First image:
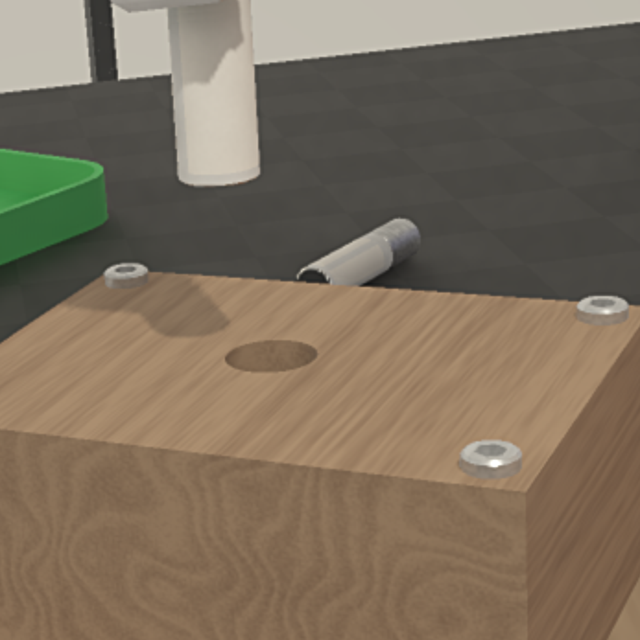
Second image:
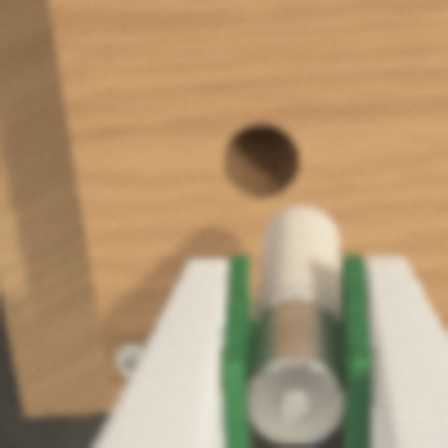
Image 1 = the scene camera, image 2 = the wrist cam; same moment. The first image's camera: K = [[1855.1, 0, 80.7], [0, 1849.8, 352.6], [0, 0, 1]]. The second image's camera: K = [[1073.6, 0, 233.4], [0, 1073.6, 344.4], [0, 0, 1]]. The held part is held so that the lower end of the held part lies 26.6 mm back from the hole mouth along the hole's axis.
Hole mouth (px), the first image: (271, 355)
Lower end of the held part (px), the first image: (219, 177)
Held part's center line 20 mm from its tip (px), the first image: (209, 23)
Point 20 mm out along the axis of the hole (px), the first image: (262, 215)
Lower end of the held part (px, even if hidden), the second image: (301, 240)
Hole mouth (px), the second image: (261, 161)
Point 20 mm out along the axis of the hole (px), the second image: (258, 206)
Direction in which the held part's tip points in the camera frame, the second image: [0.07, -0.47, 0.88]
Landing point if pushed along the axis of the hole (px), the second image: (300, 176)
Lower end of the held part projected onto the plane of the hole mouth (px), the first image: (233, 369)
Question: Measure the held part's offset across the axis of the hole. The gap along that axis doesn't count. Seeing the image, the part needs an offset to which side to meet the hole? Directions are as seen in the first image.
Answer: The right
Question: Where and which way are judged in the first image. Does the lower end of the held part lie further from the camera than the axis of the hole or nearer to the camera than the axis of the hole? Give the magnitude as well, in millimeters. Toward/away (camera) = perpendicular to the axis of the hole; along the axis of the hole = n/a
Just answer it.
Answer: Nearer, 4.2 mm
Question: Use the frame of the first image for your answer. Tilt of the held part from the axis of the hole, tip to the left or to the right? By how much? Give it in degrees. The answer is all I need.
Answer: Left, 1 degree
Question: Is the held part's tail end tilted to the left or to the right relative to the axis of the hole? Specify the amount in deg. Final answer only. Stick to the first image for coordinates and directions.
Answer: Right, 1 degree
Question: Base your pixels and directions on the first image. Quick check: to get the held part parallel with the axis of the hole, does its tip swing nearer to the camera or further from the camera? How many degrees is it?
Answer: Further, 1 degree
